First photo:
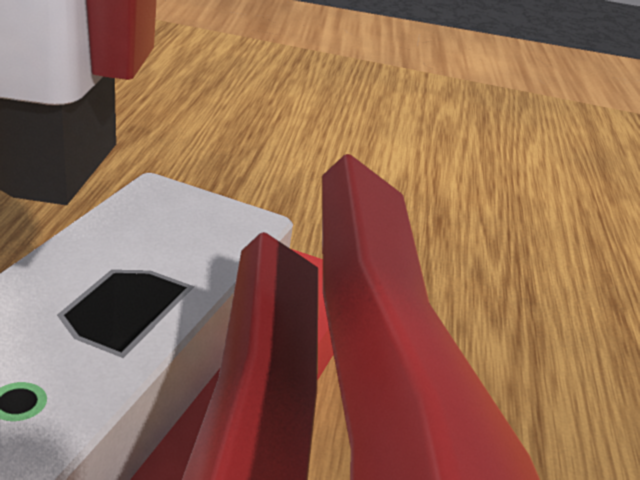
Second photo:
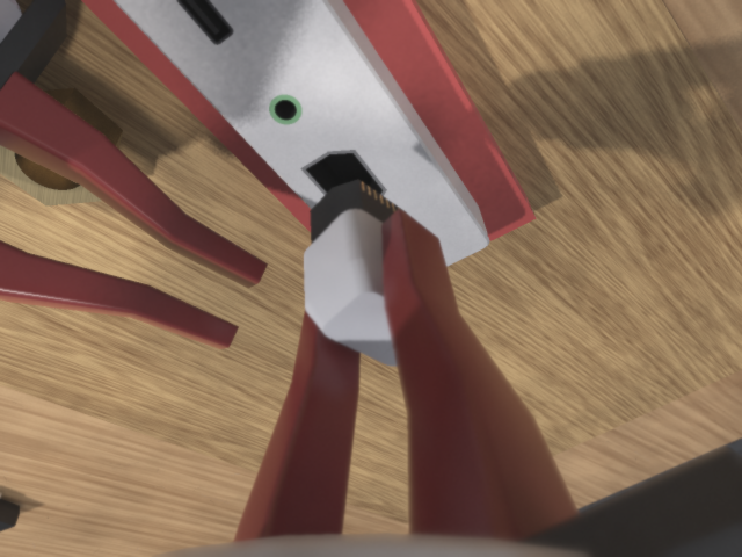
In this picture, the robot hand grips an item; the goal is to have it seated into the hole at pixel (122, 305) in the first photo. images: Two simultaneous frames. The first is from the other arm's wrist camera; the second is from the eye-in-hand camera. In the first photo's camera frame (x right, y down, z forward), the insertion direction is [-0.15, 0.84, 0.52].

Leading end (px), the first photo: (51, 167)
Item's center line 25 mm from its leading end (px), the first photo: (40, 16)
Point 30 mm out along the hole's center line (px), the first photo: (126, 163)
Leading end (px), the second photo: (364, 214)
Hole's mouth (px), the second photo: (348, 184)
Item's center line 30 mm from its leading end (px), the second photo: (377, 300)
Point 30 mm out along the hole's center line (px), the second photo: (352, 250)
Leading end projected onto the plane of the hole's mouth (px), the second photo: (358, 149)
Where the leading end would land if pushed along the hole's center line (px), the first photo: (55, 312)
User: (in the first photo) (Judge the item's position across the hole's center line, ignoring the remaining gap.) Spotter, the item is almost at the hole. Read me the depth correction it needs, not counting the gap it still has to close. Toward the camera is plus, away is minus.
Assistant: -1.6 mm
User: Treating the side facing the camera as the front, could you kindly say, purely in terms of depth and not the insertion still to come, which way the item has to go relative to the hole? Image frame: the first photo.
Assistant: Toward the back
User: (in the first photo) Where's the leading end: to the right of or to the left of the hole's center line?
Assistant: Left
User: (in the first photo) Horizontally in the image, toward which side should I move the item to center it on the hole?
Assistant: The right.
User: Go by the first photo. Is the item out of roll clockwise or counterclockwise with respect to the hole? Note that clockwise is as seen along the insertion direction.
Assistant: Counterclockwise
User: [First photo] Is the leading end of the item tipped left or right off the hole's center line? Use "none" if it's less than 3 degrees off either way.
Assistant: none
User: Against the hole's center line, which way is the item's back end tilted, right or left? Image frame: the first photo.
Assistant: Left
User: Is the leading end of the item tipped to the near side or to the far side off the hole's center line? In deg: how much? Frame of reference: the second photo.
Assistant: Far side, 1.2 degrees
